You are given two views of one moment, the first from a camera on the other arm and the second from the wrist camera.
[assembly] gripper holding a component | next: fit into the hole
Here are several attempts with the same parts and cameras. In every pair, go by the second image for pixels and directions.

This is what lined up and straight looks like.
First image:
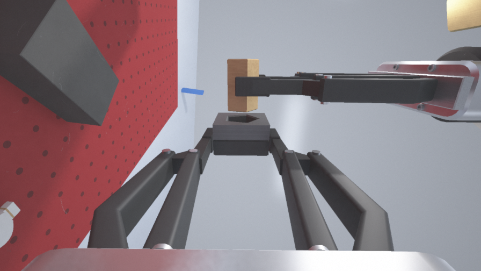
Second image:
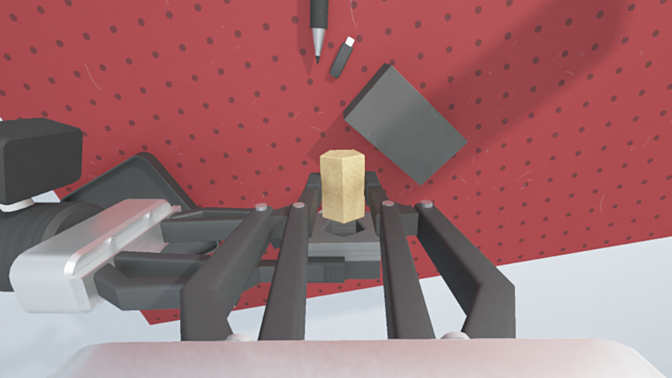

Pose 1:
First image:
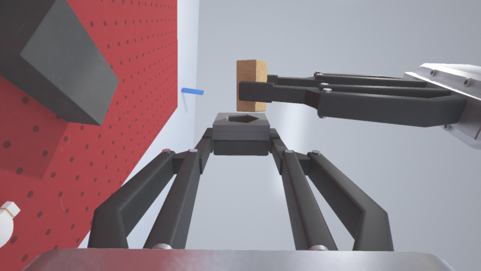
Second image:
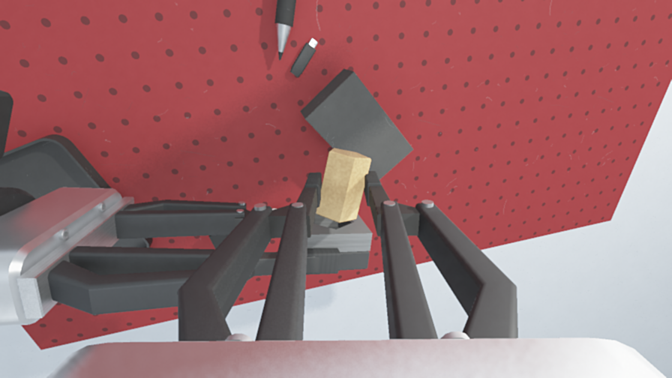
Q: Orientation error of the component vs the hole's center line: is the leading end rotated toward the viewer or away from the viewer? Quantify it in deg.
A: 2° toward

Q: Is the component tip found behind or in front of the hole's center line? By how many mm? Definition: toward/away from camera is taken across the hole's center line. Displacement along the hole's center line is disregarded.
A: 6 mm in front

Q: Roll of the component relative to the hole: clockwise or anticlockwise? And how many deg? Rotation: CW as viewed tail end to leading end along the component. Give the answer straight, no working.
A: 2° clockwise
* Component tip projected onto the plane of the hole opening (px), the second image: [334, 223]

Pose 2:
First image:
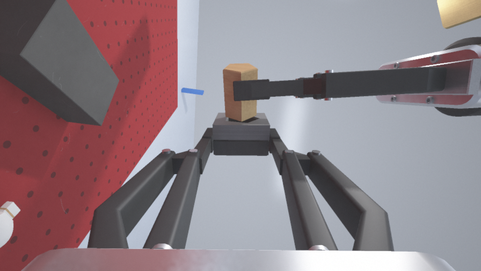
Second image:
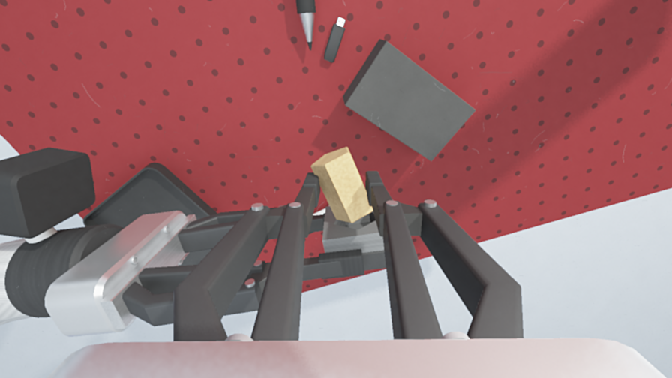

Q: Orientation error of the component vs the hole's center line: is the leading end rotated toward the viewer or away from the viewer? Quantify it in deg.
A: 1° toward

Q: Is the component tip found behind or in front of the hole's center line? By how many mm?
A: 1 mm behind

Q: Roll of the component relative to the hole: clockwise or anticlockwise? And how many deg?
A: 14° clockwise
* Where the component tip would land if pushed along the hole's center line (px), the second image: [357, 216]
